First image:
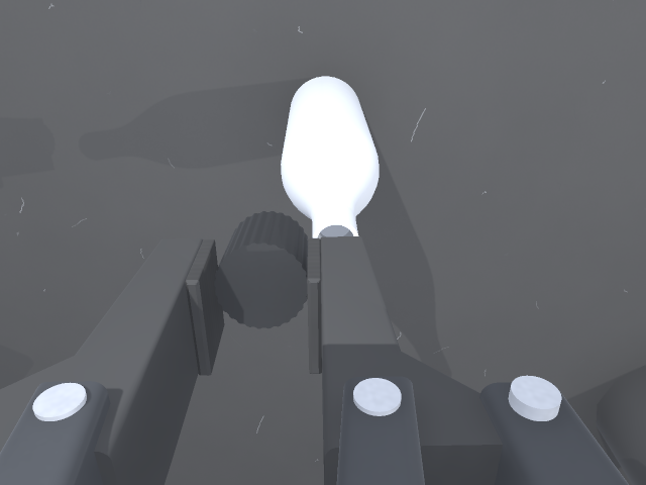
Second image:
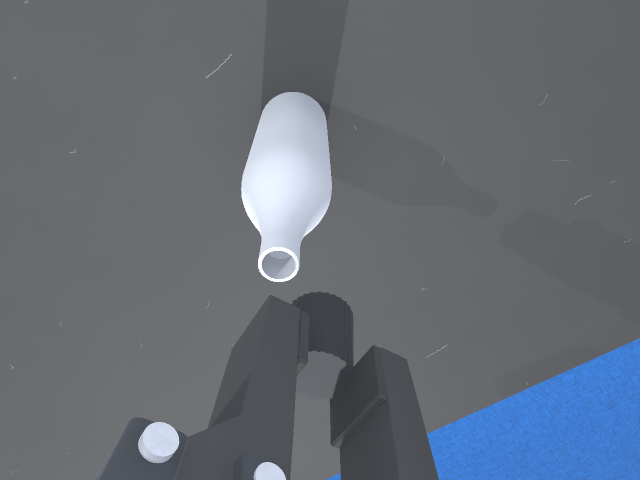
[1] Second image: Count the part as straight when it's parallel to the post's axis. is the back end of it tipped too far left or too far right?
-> left
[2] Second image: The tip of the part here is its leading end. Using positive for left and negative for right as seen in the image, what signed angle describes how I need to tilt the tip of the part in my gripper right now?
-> 3.6°
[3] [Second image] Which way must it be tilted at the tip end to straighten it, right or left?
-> left
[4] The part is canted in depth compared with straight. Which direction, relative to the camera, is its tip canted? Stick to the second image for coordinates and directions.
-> Toward the camera
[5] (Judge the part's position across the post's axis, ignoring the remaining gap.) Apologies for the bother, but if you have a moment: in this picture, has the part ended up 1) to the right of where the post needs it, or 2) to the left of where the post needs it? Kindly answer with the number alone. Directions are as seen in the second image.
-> 1
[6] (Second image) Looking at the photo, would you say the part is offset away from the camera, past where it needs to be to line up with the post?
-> Yes
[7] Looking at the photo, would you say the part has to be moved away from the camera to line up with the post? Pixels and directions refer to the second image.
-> No
